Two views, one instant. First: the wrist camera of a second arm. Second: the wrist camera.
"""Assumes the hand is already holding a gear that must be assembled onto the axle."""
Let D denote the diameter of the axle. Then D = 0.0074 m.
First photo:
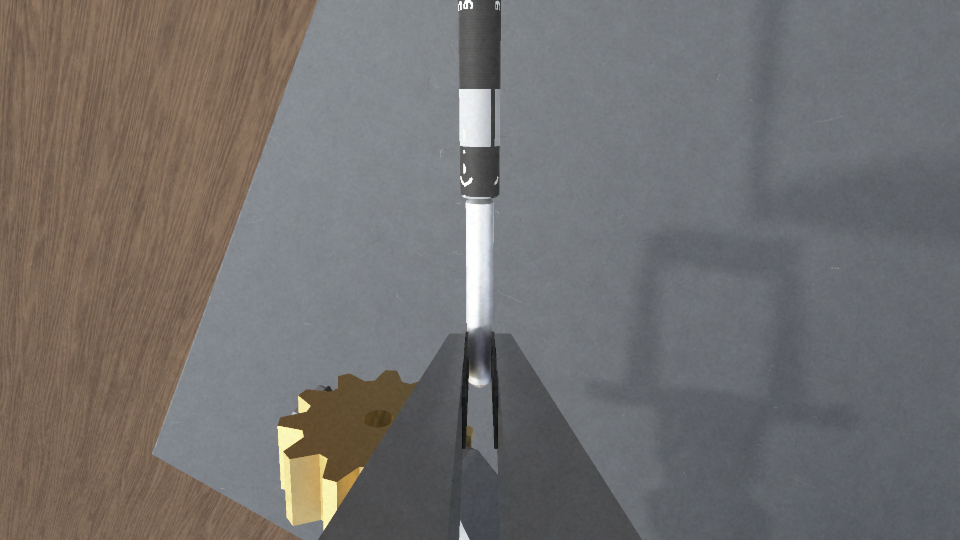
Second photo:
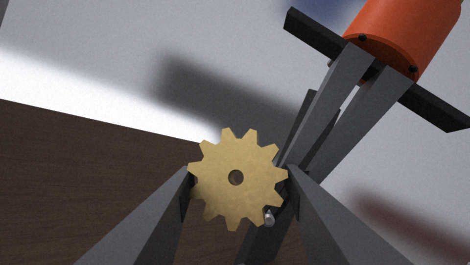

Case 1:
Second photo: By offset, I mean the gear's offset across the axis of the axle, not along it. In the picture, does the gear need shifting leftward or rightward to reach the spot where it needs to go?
It needs shifting rightward.

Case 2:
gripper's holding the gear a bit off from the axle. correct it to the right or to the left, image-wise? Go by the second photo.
to the right

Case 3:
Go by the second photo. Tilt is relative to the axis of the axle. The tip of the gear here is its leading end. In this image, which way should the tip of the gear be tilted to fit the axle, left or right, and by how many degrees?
Left, 4.8 degrees

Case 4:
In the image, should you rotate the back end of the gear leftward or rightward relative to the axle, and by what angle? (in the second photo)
Rightward, 4.8°

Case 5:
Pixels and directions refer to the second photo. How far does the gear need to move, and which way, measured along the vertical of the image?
24.8 mm toward the bottom

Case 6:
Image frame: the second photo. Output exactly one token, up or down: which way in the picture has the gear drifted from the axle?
up
